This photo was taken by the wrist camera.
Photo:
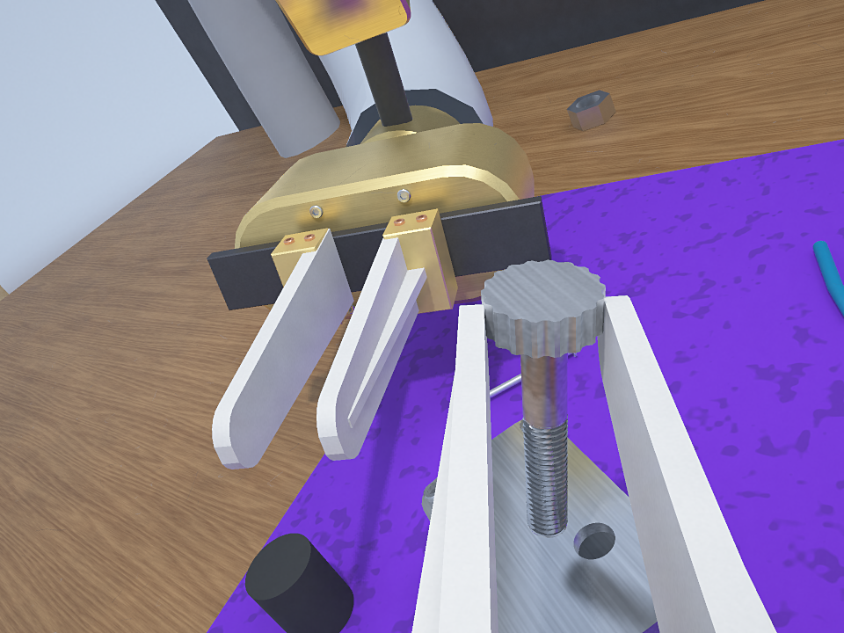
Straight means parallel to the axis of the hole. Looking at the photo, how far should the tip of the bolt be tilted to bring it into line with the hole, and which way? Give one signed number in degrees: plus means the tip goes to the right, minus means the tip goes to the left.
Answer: 19.7°

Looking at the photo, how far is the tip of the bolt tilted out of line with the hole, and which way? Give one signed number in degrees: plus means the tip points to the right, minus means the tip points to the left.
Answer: -19.7°

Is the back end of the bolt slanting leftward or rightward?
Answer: It slants rightward.

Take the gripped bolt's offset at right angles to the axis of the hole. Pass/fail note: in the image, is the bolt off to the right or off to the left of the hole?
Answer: Off to the left
